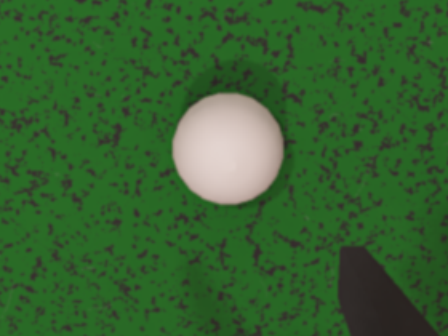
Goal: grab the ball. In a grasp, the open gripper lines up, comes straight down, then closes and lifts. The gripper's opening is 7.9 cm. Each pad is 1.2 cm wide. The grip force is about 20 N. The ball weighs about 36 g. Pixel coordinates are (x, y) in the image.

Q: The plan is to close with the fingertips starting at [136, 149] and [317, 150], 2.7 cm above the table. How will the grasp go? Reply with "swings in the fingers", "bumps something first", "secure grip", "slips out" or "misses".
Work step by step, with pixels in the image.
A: Way in: clear.
The fingers overlap it by 2.1 cm from their tips.
Width at the pads: 4.7 cm
Once gripped, the pads press on it about 10° from head-on.
Weight: about 36 g
Center of mass: [228, 148], 0.0 cm horizontally from the middle of where it's gripped
The pads can hold that.
Answer: secure grip
